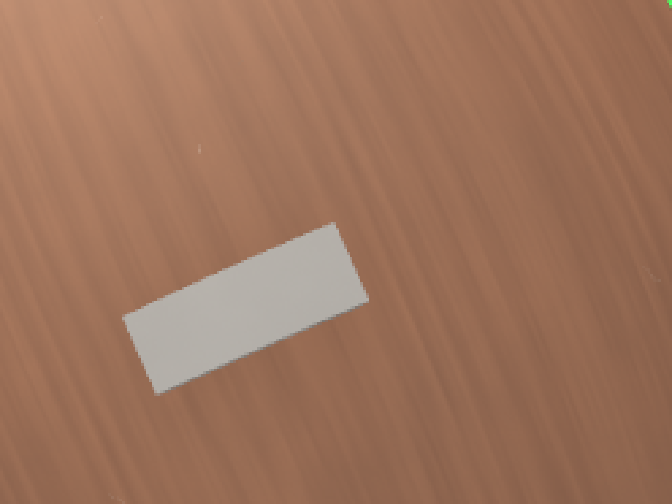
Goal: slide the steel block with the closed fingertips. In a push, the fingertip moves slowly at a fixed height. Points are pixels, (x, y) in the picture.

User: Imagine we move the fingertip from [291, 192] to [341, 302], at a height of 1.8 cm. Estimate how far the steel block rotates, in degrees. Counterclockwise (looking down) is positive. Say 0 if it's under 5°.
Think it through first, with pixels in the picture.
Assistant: In the picture, it goes mostly down.
The center of mass is at [246, 309].
The push's line passes right of the center of mass.
Pushing down, right of the center of mass, turns it clockwise.
Answer: -36
